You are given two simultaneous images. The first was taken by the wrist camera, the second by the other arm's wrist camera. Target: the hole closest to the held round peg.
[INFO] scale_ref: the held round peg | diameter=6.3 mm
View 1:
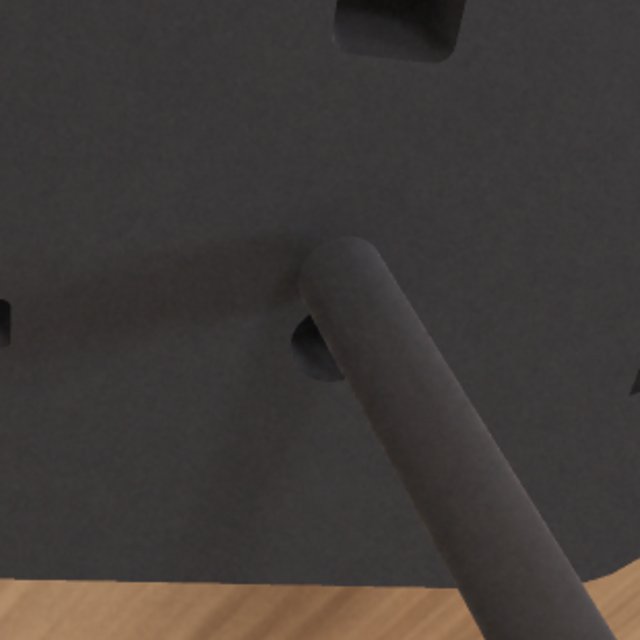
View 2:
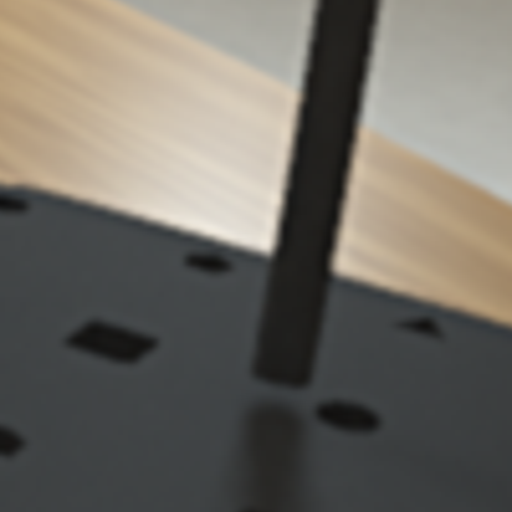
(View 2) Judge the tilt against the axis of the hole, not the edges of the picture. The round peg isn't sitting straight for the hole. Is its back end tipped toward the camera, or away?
Away
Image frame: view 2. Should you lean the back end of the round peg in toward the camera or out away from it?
toward
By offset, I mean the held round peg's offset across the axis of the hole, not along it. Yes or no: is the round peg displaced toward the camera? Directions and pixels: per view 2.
No
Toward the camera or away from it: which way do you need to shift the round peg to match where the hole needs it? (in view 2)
Toward
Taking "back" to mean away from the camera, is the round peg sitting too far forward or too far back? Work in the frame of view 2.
too far back
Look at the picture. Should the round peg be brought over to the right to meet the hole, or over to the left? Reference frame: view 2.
right
